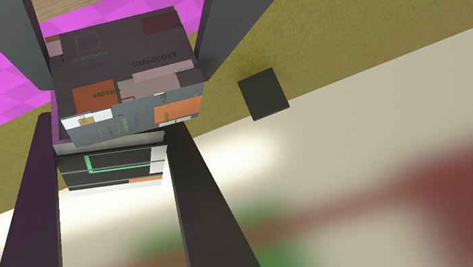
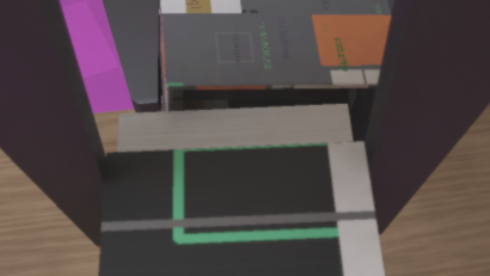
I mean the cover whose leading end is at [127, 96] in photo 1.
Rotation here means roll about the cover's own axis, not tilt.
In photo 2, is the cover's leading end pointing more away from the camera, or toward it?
toward

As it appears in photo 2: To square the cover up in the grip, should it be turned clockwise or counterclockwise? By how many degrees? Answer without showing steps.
counterclockwise, 11 deg
